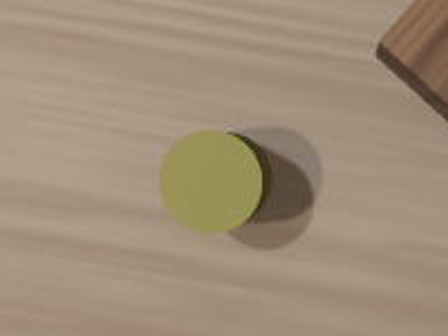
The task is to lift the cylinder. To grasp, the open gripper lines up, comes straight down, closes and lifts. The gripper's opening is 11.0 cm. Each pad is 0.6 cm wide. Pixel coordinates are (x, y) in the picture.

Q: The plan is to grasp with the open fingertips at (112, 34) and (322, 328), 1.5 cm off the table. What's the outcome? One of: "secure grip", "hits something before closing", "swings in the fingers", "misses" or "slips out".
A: secure grip
